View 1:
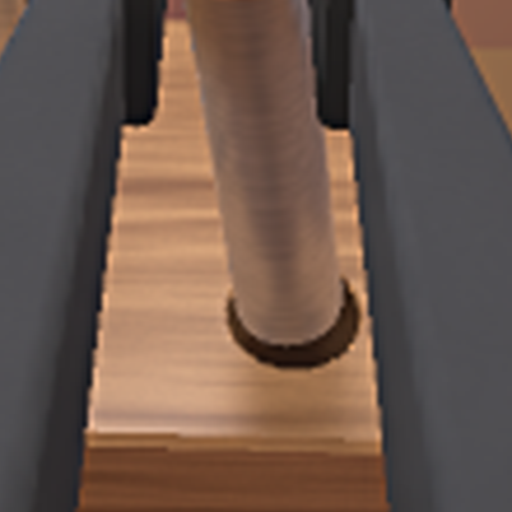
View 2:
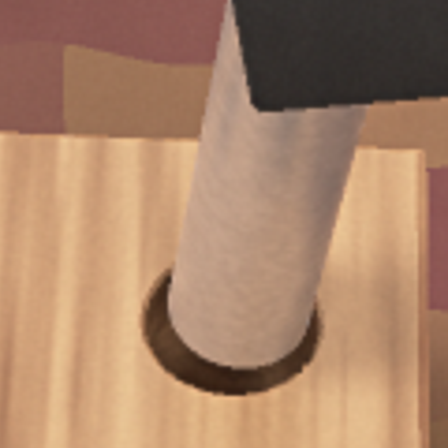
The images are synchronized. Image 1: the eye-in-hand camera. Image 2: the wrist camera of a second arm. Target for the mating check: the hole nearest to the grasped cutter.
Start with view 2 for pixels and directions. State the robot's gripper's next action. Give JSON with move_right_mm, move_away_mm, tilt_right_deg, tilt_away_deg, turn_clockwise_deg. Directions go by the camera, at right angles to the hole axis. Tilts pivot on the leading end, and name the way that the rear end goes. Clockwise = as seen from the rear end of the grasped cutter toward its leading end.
{"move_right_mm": -0.4, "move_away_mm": 0.5, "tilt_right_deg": -5, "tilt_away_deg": 5, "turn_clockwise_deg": 0}
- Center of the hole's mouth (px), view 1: (293, 311)
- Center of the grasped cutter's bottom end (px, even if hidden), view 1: (289, 303)
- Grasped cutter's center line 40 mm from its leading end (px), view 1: (253, 44)
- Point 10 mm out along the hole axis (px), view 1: (293, 247)
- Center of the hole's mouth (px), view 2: (232, 321)
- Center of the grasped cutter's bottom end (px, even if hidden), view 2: (237, 313)
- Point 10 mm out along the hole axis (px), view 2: (236, 247)
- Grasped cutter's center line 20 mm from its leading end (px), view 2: (269, 177)
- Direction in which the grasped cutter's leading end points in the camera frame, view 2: [-0.13, 0.51, 0.85]
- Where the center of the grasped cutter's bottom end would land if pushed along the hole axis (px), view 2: (236, 326)
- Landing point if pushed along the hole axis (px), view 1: (289, 314)
